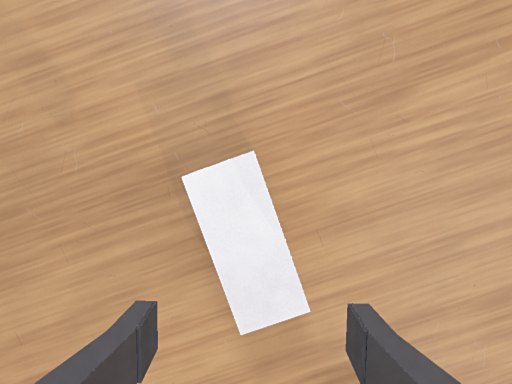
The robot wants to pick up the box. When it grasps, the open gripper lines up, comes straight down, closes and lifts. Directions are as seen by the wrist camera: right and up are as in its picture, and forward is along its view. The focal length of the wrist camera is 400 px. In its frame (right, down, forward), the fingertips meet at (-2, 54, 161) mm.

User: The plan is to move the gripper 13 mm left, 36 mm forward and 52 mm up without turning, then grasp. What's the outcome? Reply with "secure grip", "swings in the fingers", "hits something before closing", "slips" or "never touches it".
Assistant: secure grip

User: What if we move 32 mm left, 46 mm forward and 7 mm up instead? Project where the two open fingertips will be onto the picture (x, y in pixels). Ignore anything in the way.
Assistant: (118, 281) and (264, 283)
